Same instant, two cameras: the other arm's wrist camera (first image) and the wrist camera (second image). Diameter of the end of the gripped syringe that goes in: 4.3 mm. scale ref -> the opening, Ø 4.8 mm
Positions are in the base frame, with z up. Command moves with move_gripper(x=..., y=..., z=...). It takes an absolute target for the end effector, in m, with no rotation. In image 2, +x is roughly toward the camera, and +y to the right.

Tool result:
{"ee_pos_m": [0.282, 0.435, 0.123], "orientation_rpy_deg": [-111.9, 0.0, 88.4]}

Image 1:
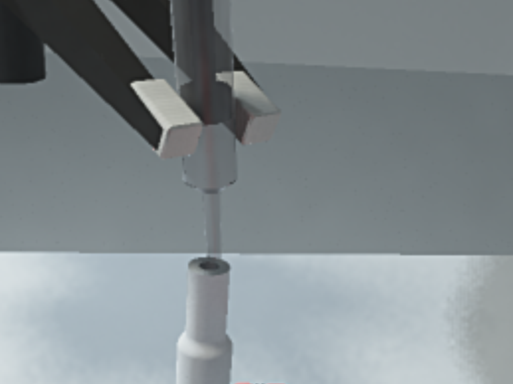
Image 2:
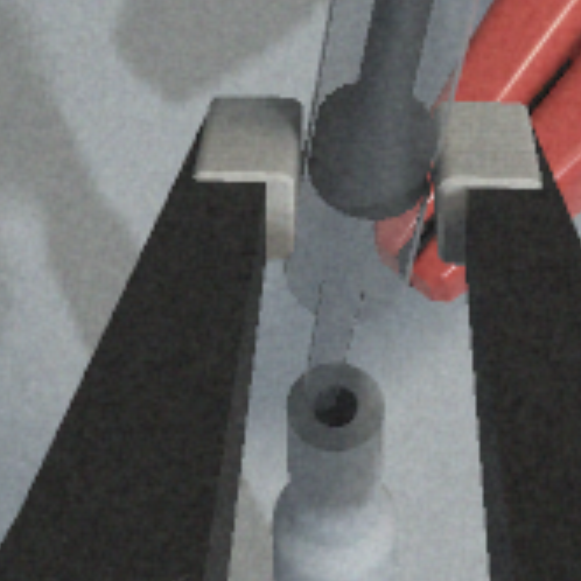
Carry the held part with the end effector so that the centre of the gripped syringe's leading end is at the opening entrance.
move_gripper(x=0.282, y=0.437, z=0.121)
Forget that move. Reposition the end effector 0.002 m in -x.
move_gripper(x=0.280, y=0.435, z=0.123)
